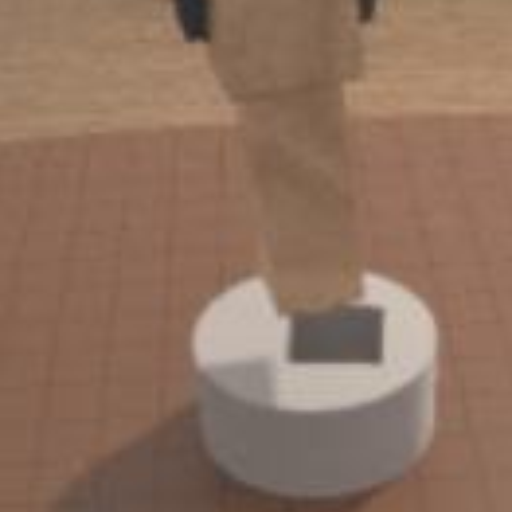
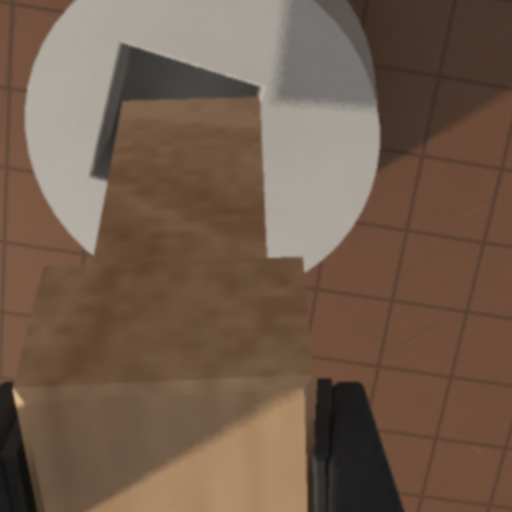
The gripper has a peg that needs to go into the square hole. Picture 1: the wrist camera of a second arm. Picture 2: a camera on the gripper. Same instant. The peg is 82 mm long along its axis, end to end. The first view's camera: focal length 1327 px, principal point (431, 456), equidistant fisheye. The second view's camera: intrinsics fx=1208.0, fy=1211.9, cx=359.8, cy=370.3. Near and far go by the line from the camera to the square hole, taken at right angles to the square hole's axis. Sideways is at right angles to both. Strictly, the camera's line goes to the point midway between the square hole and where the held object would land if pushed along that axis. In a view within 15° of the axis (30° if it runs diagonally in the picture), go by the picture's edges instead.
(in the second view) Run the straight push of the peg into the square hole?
Not yet. Swing the peg's rear end 6° left and 4° to the near side, pivoting on its tip. Roll it 18° clockwise, as seen from its rear end. Move the peg 4.6 mm left and 2.0 mm to the far side. Then slide it straight in.
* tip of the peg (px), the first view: (313, 292)
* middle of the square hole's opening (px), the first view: (334, 333)
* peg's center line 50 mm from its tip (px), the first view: (287, 98)
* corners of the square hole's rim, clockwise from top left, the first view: (290, 304), (384, 306), (380, 363), (280, 361)
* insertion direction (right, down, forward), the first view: [-0.02, 0.75, 0.66]
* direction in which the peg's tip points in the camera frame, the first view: [0.07, 0.80, 0.60]
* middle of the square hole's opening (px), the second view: (175, 132)
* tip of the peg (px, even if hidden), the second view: (197, 158)
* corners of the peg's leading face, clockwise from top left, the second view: (132, 104), (252, 101), (258, 208), (144, 212)
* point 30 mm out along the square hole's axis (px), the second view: (151, 198)
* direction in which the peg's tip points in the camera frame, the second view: [-0.08, -0.58, 0.81]
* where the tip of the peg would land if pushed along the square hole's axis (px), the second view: (204, 131)
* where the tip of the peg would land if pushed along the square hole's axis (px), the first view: (314, 337)

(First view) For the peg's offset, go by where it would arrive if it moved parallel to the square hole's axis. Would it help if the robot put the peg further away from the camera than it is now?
Yes

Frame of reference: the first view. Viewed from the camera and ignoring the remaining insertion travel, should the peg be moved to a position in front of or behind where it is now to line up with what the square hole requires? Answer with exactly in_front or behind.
behind

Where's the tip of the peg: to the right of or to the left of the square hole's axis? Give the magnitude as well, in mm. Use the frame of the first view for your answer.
left, 4.8 mm
